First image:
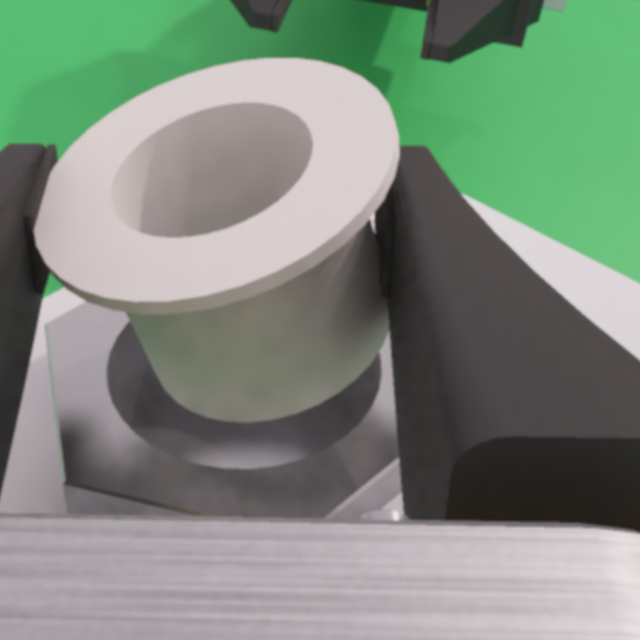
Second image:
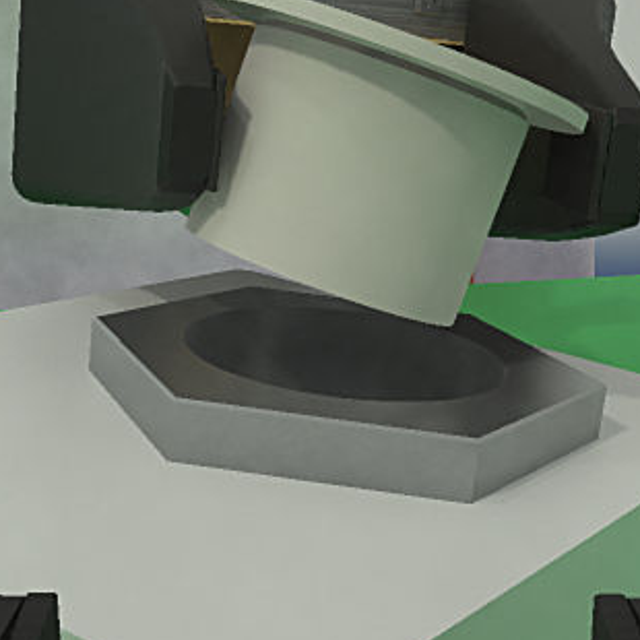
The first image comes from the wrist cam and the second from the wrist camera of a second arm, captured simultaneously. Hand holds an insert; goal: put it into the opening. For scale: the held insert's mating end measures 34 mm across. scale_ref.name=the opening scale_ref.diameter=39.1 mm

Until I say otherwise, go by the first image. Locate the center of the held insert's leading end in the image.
(270, 322)

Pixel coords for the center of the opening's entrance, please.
(244, 362)

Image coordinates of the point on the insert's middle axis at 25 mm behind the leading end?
(217, 183)

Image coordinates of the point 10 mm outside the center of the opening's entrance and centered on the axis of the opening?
(242, 308)

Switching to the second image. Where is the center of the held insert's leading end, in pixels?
(319, 273)

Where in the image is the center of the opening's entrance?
(344, 349)

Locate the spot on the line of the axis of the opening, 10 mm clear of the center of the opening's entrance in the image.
(354, 268)

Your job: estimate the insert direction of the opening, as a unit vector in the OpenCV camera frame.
[-0.10, 0.97, 0.24]

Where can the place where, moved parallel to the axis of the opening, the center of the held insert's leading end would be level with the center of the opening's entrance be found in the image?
(311, 344)

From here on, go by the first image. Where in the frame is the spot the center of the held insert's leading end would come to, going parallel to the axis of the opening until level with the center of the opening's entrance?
(271, 369)

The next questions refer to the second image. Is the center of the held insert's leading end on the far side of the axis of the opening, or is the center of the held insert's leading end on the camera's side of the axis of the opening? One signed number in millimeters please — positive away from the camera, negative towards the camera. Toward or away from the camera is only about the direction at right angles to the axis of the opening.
+0.6

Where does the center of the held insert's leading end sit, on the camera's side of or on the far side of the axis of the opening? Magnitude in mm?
far side, 0.6 mm

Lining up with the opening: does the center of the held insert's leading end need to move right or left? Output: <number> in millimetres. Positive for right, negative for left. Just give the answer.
+4.1

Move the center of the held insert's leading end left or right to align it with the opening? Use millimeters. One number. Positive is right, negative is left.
+4.1

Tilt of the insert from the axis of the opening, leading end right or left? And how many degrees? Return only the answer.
left, 14°

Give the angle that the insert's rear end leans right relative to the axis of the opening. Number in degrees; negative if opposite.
+14

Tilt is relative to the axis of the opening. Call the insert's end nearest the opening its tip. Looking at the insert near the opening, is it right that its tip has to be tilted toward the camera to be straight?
No

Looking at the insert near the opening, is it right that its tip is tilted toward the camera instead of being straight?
Yes

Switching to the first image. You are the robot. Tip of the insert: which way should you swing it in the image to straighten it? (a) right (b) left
b

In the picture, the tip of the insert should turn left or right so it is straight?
left
